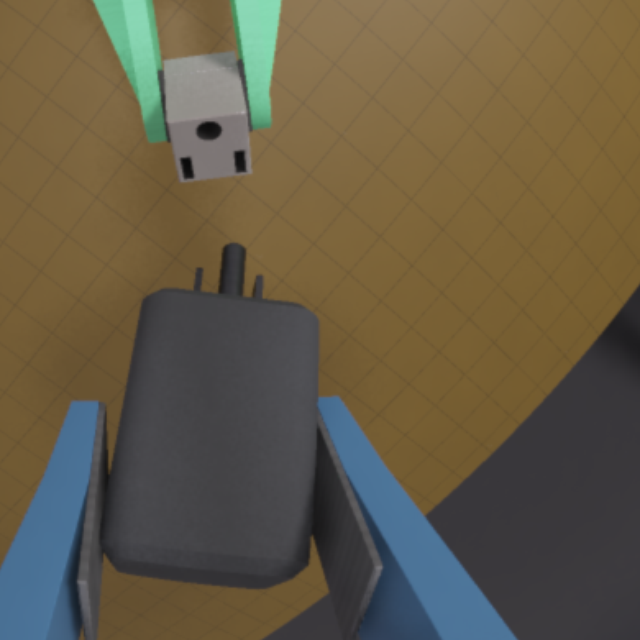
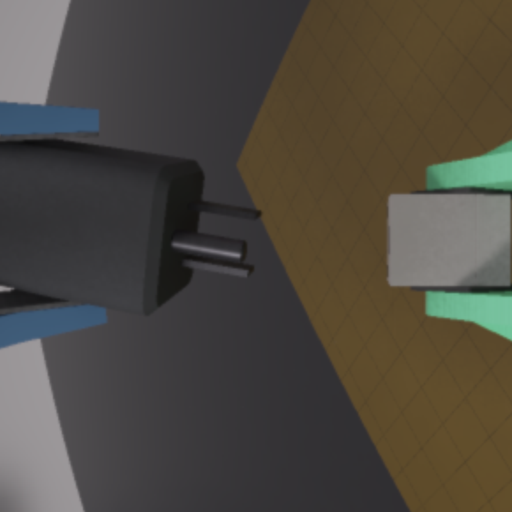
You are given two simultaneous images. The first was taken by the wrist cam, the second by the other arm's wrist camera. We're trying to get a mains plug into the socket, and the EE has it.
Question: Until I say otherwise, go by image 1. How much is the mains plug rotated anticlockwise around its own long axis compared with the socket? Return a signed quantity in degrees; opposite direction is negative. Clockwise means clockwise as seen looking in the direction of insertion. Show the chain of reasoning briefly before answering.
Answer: Across its tip, its midline runs from (197, 260) to (265, 269)
Matched to the socket, that would run from (197, 264) to (265, 265)
So it's rolled about 10° clockwise
Answer: -10

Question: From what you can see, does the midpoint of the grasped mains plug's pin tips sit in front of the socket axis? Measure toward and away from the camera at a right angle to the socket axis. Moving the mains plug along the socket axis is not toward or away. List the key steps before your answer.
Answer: Image 1: tip at (231, 265), socket at (211, 149)
Image 2: tip at (250, 247), socket at (388, 240)
Let g be the gap along the axis, d the offset away from image 1's camera, and s the offset to the right in image 1
s ≈ 1.3 mm
In image 1 it looks 23.9 mm out along the axis: 0.69 g + 0.72 d = 23.9
In image 2 it looks 29.7 mm out along the axis: 1.0 g + 0.01 d = 29.7
Solving: g = 29.7 mm, d = 4.8 mm
Answer: no

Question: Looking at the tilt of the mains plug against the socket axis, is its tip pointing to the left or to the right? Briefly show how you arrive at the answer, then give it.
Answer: Tip at (231, 265)
50 mm back along its center line: (205, 508)
If it were straight, that would be at (254, 507)
The difference has a component of 49.3 px to the left
At about 6.0 px/mm, that's 49.3 / 6.0 = 8.2 mm
Its tail end leans asin(8.2 / 50) = 9° that way, so its tip points to the right
Answer: right
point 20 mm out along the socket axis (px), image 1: (219, 215)
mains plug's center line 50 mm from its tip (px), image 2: (45, 211)
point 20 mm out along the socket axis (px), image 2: (292, 240)
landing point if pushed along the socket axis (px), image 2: (388, 247)
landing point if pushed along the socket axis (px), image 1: (218, 163)

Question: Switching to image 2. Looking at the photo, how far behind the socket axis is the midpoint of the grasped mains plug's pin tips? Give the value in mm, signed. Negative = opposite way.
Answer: 4.7

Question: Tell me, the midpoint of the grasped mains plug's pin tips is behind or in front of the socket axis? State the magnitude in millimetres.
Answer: behind, 4.7 mm
